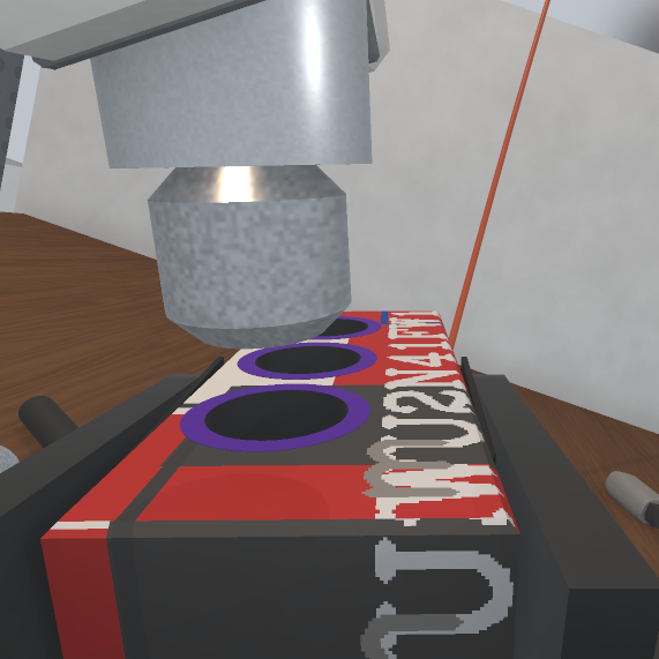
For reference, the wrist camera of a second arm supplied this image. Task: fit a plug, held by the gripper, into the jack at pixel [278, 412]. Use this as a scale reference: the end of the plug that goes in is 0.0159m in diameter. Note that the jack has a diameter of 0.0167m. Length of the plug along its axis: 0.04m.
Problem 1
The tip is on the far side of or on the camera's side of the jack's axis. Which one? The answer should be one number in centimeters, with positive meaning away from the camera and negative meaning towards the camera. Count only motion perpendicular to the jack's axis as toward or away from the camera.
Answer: -1.36
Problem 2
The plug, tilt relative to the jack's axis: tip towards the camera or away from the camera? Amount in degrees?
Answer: Away, 3°
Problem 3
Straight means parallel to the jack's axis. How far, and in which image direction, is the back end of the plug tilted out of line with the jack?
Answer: 2° to the left
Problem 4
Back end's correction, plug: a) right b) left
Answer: a
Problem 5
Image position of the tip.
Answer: (264, 329)
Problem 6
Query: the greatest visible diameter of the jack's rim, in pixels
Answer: 144 px
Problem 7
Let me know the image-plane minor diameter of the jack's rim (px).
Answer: 49 px
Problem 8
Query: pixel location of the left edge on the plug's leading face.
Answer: (199, 335)
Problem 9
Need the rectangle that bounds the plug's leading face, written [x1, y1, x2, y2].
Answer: [199, 314, 326, 348]
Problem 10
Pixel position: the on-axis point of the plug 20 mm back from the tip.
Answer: (239, 85)
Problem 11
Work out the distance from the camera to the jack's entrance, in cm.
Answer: 7.0 cm
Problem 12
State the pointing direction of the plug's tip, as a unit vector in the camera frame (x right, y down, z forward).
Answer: [0.02, 0.95, 0.32]
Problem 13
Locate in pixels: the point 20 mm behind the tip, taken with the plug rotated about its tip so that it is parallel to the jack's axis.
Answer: (247, 88)
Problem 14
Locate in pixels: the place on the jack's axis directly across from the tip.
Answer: (271, 304)
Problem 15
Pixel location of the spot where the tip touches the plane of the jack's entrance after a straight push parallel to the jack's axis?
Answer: (273, 462)
